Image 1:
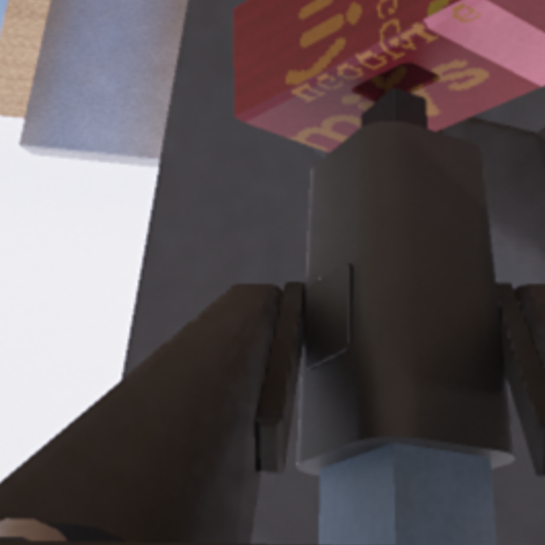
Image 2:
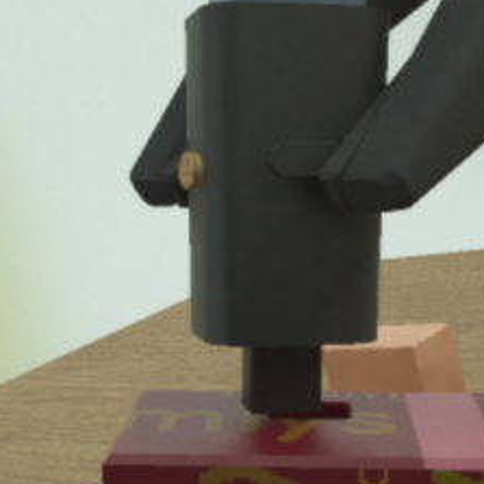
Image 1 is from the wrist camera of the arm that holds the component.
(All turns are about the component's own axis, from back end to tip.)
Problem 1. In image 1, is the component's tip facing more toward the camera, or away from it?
away

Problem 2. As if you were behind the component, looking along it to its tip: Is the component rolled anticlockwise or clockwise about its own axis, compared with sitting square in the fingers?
clockwise

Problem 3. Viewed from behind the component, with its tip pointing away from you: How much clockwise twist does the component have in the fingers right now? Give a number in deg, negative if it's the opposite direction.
32
